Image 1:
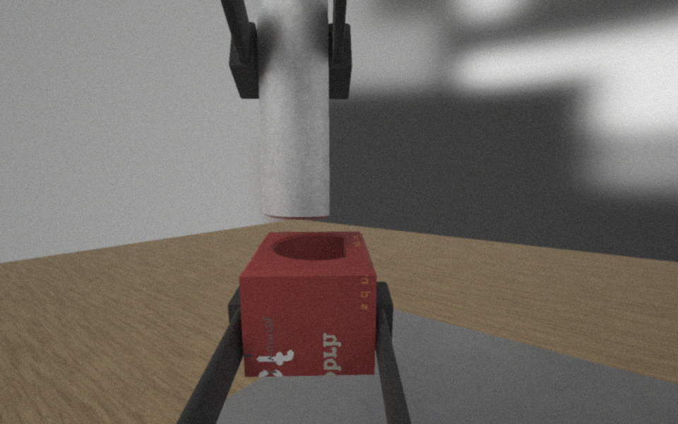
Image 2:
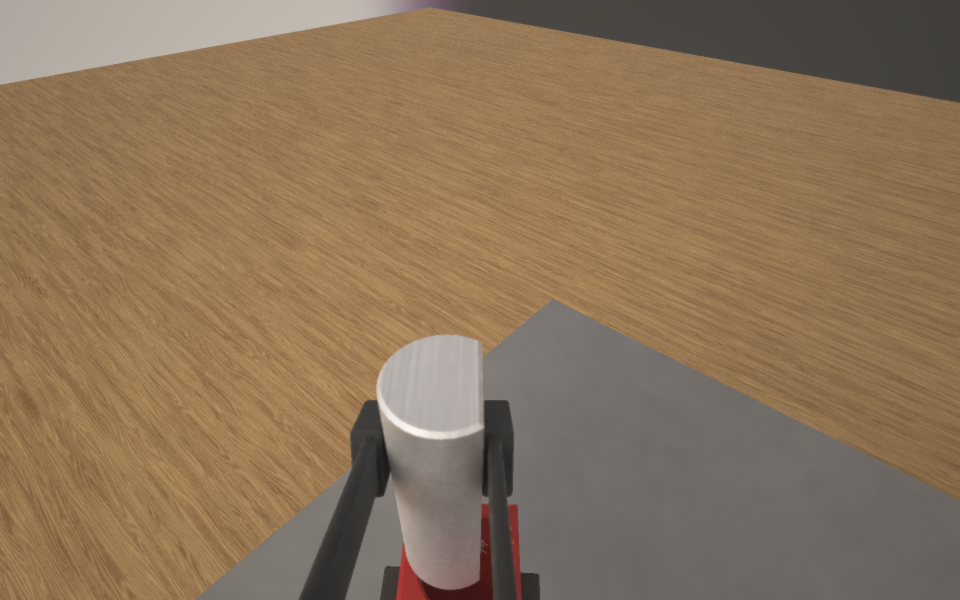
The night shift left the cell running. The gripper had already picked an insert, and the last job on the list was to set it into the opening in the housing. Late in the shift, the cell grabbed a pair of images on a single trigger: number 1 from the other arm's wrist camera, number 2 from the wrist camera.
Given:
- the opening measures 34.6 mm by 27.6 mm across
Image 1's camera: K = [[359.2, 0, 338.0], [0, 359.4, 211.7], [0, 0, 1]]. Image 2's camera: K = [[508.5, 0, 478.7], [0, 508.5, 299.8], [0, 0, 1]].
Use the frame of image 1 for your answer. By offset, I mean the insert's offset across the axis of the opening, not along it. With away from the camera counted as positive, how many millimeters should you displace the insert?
-3.2 mm

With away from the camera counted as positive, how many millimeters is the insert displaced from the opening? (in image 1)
3.2 mm

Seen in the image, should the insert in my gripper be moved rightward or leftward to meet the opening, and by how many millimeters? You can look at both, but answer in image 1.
Rightward, 5.1 mm

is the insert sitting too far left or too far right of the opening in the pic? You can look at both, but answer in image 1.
too far left

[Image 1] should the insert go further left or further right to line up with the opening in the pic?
further right

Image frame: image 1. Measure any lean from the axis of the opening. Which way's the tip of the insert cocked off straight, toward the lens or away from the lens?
Toward
